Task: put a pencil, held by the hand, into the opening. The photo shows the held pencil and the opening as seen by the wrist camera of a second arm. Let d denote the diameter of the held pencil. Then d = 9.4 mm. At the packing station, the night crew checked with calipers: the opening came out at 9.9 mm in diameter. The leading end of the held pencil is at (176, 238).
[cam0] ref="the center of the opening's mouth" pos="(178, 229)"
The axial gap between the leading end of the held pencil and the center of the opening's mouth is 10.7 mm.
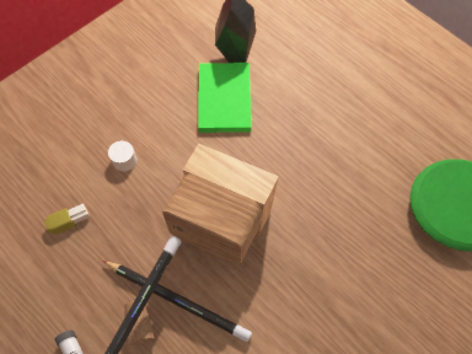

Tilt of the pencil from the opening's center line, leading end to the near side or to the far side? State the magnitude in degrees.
0°
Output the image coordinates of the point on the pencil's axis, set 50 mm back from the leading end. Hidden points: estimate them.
(145, 293)
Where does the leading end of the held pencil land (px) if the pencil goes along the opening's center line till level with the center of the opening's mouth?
(182, 227)
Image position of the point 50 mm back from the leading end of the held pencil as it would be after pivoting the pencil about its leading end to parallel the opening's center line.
(145, 293)
